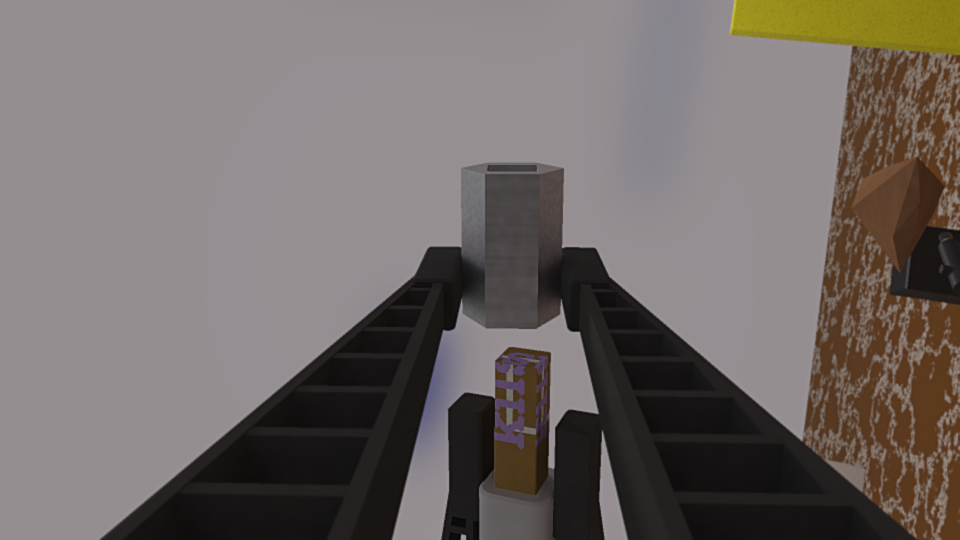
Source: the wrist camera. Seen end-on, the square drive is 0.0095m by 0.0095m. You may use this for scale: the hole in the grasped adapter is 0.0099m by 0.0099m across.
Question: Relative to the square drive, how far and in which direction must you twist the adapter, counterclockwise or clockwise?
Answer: Twist it 20° clockwise.

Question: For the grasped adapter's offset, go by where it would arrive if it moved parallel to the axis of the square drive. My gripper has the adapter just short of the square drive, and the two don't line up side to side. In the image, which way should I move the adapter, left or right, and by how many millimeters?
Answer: Right, 2.6 mm

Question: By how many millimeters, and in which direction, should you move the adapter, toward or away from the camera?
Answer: 1.7 mm toward the camera

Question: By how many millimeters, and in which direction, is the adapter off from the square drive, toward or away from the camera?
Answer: 1.7 mm away from the camera

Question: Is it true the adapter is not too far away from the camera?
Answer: No
